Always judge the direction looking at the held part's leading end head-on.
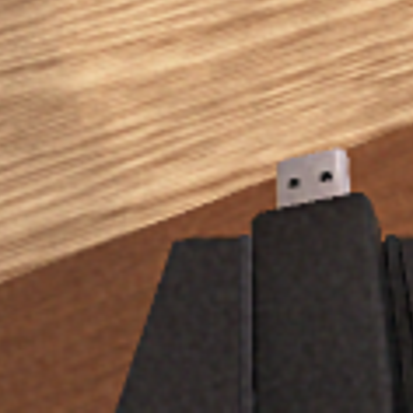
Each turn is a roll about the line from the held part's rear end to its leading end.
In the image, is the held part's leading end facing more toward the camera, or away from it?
Away
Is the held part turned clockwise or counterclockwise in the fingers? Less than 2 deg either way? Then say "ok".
Clockwise
